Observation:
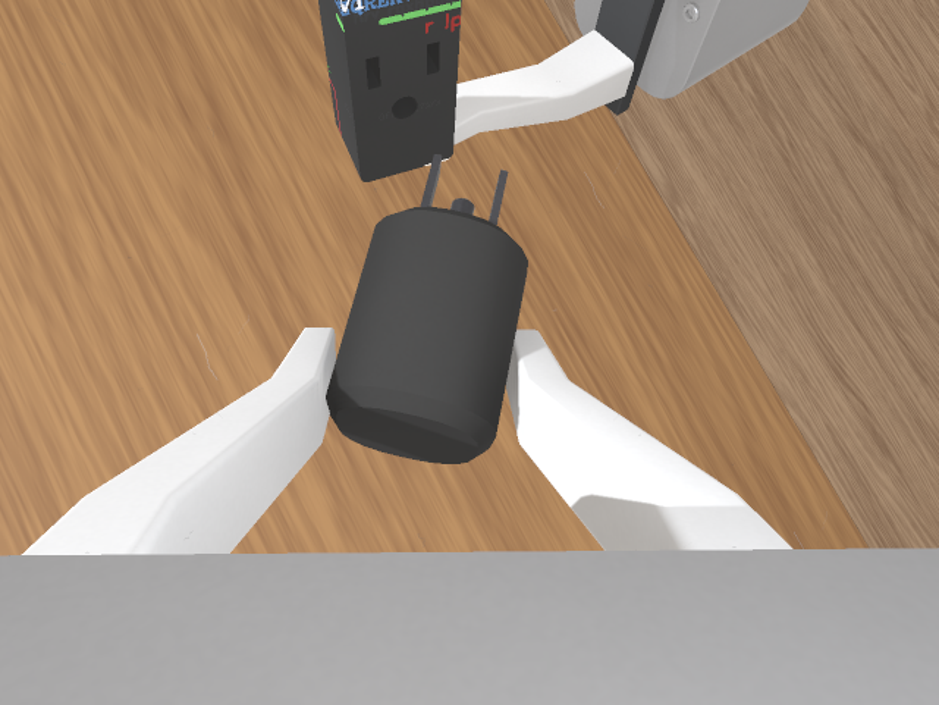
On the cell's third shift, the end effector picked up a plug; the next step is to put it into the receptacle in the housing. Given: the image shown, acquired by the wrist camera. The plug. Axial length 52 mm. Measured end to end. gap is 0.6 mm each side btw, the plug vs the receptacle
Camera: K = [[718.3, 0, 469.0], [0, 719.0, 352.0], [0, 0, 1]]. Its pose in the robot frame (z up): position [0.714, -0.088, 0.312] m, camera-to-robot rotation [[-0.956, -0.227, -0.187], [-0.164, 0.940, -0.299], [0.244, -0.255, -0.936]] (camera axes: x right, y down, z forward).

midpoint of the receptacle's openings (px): (404, 86)
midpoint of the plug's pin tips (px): (466, 186)
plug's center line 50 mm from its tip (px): (409, 426)
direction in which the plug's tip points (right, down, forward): [0.19, -0.90, 0.38]
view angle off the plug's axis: 55 degrees
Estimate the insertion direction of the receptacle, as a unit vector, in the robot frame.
[0.48, -0.84, -0.26]
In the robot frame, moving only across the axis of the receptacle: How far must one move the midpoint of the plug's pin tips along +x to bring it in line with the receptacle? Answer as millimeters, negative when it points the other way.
3.6
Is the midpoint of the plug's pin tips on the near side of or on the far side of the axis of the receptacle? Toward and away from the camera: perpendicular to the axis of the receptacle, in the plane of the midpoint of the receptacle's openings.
far side
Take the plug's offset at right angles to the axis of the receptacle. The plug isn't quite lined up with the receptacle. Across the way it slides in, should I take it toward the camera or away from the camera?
toward
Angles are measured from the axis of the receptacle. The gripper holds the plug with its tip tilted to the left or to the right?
The tip is tilted to the right.
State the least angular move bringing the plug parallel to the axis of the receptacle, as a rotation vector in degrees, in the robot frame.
[12, -3, 32]
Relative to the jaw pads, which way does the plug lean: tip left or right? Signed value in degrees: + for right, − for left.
12
